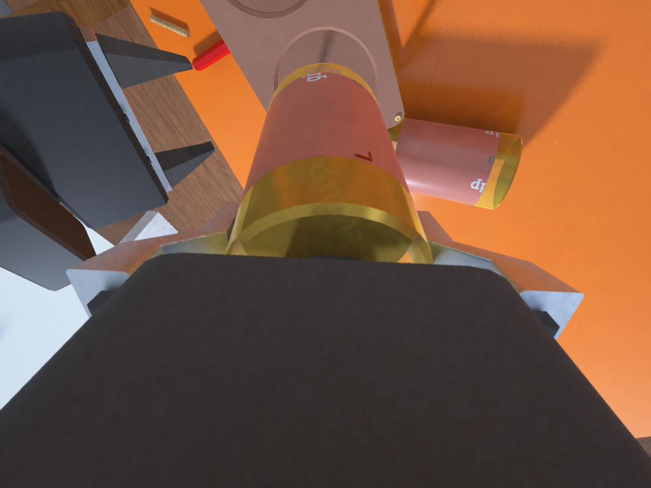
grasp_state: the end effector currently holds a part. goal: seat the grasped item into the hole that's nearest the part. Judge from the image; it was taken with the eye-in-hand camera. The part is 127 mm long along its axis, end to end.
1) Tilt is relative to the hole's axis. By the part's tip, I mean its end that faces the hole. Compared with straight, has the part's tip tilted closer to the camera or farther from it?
Farther from the camera.
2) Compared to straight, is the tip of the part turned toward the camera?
No
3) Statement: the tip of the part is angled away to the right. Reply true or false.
false
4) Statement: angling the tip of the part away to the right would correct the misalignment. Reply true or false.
true
